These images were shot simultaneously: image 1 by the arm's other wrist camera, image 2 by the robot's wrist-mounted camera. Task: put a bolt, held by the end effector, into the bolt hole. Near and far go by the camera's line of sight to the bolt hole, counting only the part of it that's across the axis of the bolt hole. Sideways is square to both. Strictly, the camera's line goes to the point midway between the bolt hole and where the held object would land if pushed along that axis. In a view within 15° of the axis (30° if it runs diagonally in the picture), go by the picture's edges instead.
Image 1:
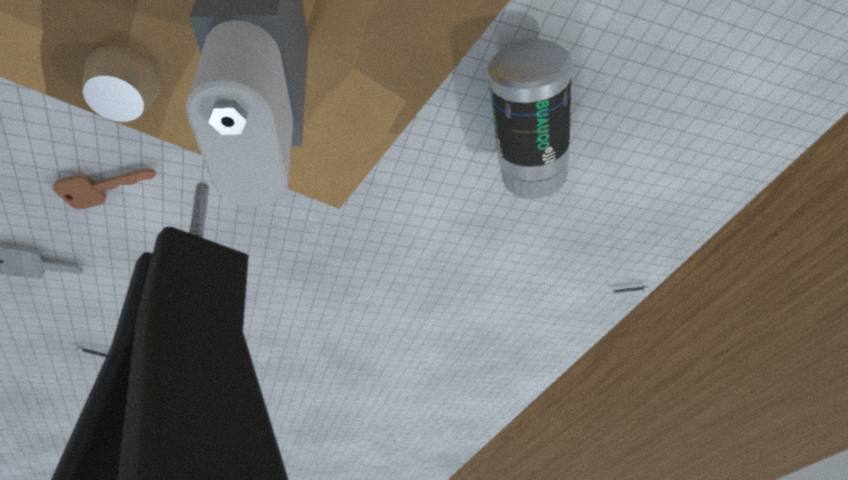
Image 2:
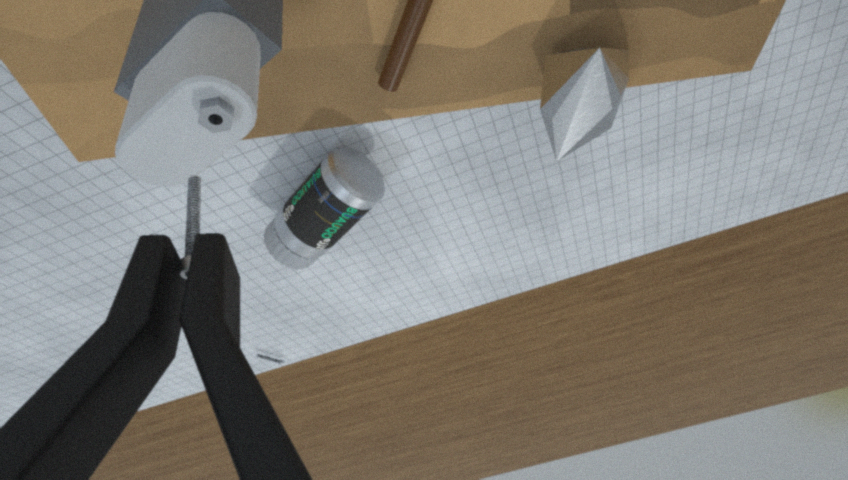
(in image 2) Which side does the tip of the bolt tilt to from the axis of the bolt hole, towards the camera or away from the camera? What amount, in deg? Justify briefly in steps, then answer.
If it were straight, the bolt would be seen about 46° from end-on
It's seen about 47° from end-on
Its tail end leans 47 - 46 = 1° away from the camera, so its tip points towards the camera
Answer: Towards, 1°
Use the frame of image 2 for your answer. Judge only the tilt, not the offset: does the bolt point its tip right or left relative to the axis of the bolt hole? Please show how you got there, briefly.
Tip at (194, 179)
10 mm back along its center line: (193, 212)
If it were straight, that would be at (189, 211)
The difference has a component of 3.9 px right
At about 5.0 px/mm, that's 3.9 / 5.0 = 0.8 mm
Its tail end leans asin(0.8 / 10) = 5° that way, so its tip points left
Answer: Left
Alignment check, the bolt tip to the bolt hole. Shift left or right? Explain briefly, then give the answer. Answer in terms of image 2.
Tip at (194, 179), bolt hole at (215, 119)
Gap along the axis ≈ 23.3 mm
Pushed straight in, it lands at (204, 114)
Its miss has a component of 11.4 px left
Scale that way ≈ 4.24 px/mm
Offset = 11.4 / 4.24 = 2.7 mm
Answer: Right
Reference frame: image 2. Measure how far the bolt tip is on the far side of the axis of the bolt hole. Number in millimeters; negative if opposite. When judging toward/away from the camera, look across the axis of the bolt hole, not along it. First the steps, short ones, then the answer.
Image 2: tip at (194, 179), bolt hole at (215, 119)
Image 1: tip at (202, 186), bolt hole at (227, 121)
Let g be the gap along the axis, d the offset away from image 2's camera, and s the offset to the right in image 2
s ≈ -2.7 mm
In image 2 it looks 14.1 mm out along the axis: 0.64 g + 0.77 d + 0.01 s = 14.1
In image 1 it looks -2.4 mm across the axis (right is positive): 0.79 d + 0.61 s = -2.4
Solving: g = 23.2 mm, d = -1.0 mm
Answer: -1.0
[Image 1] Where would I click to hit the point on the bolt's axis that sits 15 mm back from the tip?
(196, 233)
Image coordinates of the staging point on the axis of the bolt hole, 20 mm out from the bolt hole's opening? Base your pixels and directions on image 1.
(216, 174)
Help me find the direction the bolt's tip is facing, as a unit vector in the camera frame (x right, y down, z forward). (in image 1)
[-0.18, -0.74, 0.65]
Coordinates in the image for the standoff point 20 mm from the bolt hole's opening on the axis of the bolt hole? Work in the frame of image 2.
(208, 174)
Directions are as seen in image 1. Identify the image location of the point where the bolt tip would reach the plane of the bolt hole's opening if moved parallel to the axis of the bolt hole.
(217, 123)
